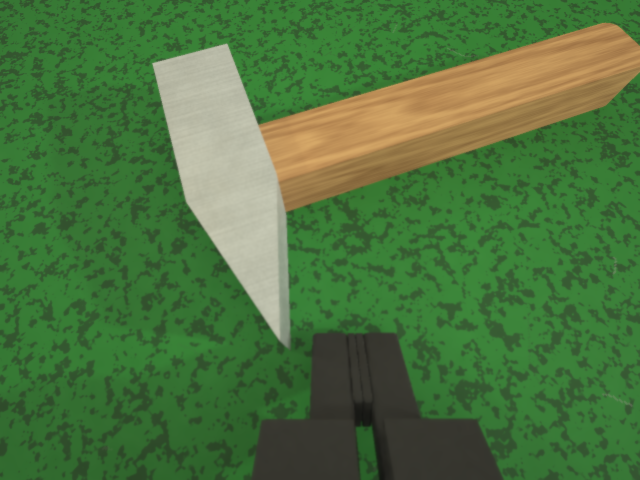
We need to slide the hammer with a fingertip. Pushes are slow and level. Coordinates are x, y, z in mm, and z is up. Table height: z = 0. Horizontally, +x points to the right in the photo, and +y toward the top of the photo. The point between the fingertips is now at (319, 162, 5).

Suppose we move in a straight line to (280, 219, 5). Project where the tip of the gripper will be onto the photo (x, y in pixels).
(255, 202)

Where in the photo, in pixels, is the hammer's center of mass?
(250, 163)

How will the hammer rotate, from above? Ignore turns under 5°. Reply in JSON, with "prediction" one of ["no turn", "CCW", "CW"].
{"prediction": "CW"}

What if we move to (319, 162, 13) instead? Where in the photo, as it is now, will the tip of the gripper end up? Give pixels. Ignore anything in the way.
(356, 342)

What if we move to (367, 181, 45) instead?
(546, 249)
